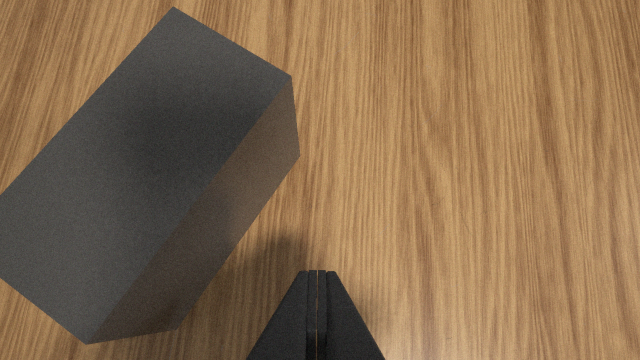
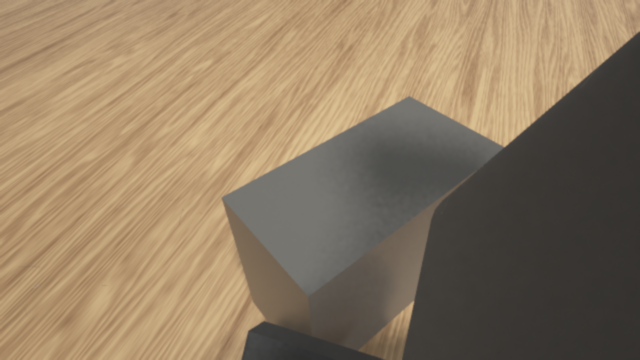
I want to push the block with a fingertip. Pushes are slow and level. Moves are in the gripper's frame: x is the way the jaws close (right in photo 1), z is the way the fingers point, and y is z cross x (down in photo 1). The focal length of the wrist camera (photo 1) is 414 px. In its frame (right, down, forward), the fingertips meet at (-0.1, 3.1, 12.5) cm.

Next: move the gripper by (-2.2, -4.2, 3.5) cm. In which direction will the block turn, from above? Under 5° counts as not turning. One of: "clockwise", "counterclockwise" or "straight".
counterclockwise

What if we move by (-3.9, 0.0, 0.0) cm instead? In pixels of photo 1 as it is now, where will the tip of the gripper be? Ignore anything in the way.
(187, 281)

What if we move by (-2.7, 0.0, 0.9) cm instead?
(233, 266)

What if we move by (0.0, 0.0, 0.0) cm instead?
(317, 283)

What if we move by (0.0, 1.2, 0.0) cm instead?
(316, 313)
